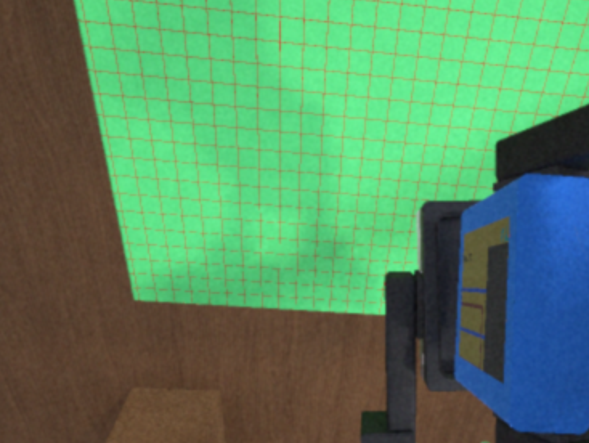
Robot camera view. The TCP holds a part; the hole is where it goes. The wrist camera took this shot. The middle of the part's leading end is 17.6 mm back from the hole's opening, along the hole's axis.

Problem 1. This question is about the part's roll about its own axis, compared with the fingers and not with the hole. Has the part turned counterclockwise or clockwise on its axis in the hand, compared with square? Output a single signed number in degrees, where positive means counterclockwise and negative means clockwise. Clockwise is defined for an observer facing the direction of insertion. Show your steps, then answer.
Across its leading end, its midline runs from (481, 383) to (488, 210)
Square in the fingers, that would run from (485, 383) to (485, 210)
So it's rolled about 3° clockwise
Answer: -3
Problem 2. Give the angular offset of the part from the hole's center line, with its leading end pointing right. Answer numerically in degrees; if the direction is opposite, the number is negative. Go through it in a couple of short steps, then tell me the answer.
Leading end at (485, 295)
50 mm back along its center line: (544, 301)
If it were straight, that would be at (535, 303)
The difference has a component of 10.0 px right
At about 4.12 px/mm, that's 10.0 / 4.12 = 2.4 mm
Its rear end leans asin(2.4 / 50) = 3° that way, so its leading end points left
Answer: -3
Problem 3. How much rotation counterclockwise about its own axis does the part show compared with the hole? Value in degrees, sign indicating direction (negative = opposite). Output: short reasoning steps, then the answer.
Across its leading end, its midline runs from (481, 383) to (488, 210)
Matched to the hole, that would run from (488, 383) to (482, 210)
So it's rolled about 5° clockwise
Answer: -5
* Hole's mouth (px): (466, 294)
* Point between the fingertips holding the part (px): (510, 298)
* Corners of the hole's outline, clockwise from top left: (438, 216), (489, 215), (495, 374), (442, 375)
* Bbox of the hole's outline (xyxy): [438, 215, 495, 375]
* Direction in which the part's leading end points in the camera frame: [-0.06, 0.07, 1.00]
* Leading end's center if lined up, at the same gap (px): (476, 296)
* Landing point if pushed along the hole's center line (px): (474, 294)
